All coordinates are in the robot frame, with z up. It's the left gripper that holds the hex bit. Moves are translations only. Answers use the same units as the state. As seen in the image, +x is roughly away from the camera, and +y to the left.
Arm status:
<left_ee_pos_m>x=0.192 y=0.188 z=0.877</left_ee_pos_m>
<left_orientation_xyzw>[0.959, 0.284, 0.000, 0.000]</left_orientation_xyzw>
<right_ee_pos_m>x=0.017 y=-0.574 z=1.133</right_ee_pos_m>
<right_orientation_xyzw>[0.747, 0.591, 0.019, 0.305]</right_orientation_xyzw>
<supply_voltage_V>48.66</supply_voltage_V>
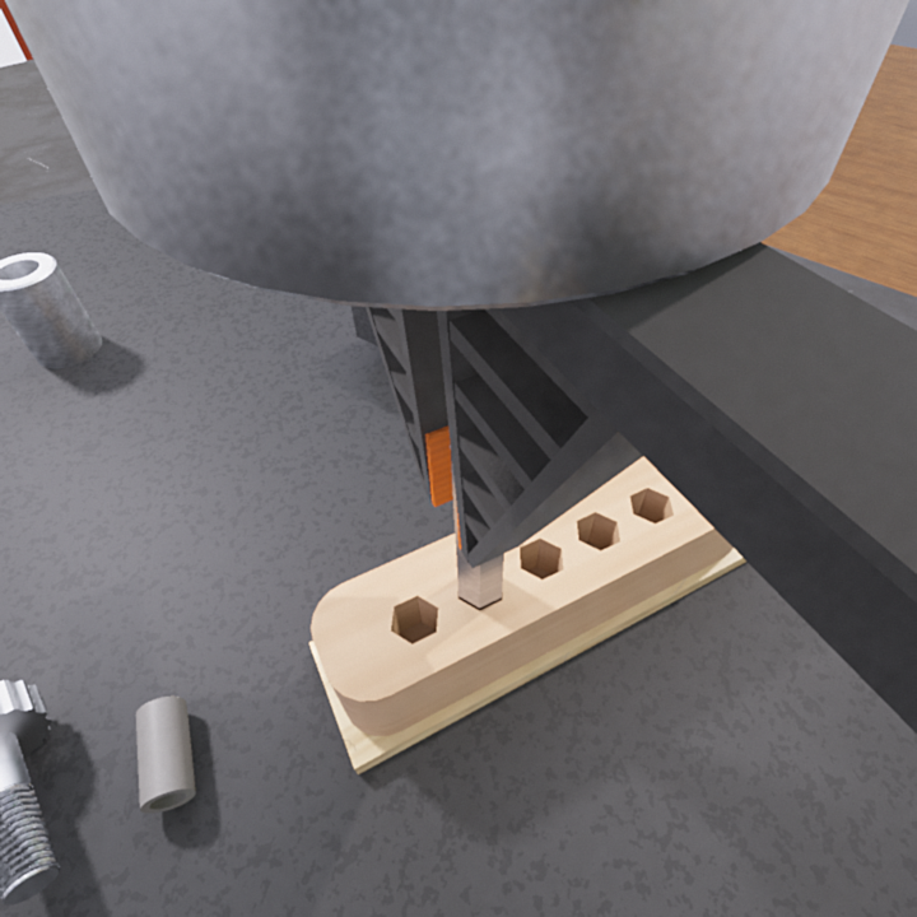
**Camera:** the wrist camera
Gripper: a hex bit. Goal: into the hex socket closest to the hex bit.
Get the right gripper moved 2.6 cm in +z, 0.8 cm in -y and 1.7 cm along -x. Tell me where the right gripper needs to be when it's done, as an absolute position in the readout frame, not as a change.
x=0.000 y=-0.582 z=1.159
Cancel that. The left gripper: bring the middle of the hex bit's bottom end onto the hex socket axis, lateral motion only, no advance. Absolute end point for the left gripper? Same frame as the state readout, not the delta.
x=0.192 y=0.188 z=0.877
